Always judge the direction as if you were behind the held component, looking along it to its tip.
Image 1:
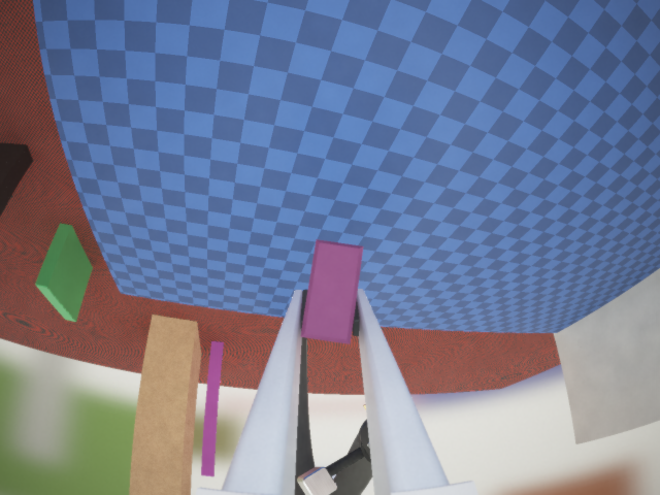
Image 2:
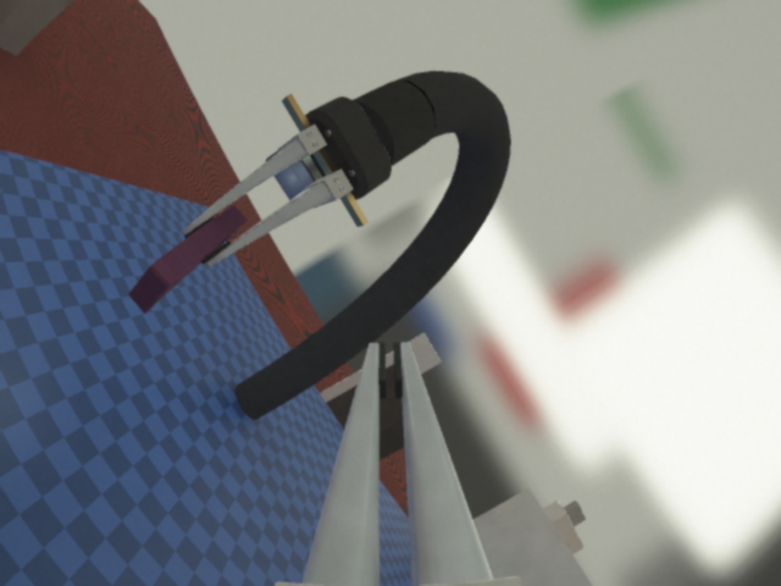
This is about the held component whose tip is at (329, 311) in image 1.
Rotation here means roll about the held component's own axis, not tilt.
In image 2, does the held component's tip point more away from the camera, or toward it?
toward

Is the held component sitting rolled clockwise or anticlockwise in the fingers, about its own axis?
clockwise

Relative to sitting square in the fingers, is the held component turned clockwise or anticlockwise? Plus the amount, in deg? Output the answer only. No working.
9.4° clockwise
